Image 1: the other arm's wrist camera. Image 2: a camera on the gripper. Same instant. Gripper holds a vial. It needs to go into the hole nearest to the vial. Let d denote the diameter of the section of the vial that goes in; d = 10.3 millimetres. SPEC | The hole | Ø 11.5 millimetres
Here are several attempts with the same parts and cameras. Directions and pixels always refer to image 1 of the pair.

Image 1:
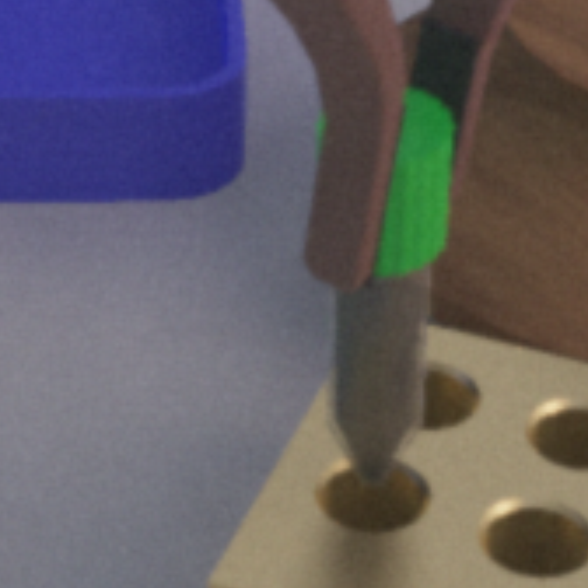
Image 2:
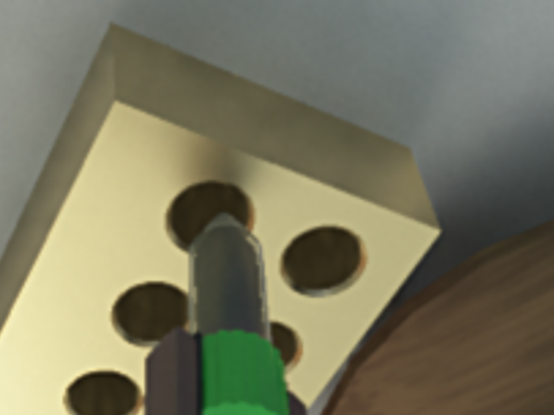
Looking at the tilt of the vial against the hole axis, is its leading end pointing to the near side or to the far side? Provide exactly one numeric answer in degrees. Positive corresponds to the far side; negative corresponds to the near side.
4

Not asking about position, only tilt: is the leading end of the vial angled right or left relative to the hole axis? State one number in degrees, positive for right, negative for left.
2

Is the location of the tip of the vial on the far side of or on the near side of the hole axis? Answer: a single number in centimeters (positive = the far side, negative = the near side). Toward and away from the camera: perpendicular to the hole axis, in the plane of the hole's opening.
0.20
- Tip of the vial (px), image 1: [372, 480]
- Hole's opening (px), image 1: [372, 493]
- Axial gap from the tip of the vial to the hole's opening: 0.02 cm

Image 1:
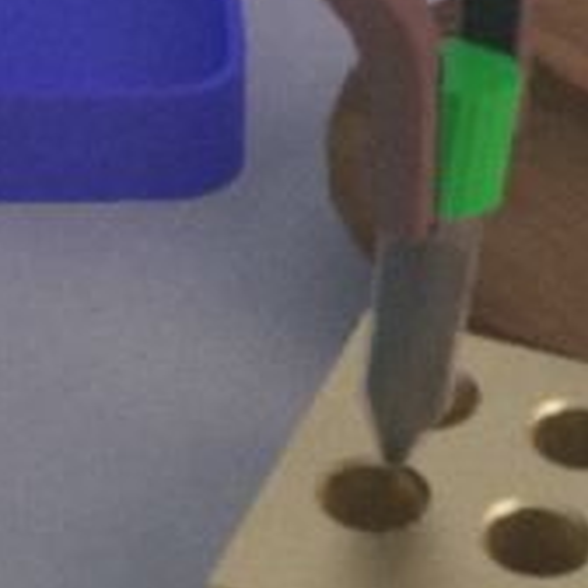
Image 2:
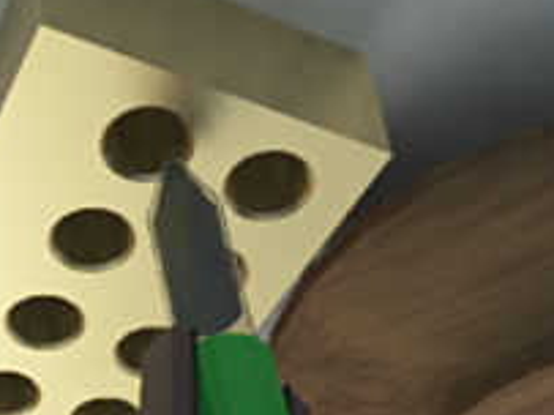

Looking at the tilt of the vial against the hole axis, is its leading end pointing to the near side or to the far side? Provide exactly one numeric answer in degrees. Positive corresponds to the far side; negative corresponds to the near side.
-7

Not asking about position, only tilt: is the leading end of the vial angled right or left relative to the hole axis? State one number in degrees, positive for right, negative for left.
-4

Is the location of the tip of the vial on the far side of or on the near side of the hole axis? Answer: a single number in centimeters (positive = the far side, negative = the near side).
0.37
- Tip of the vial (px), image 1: [392, 466]
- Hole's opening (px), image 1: [372, 493]
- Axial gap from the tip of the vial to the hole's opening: 0.10 cm
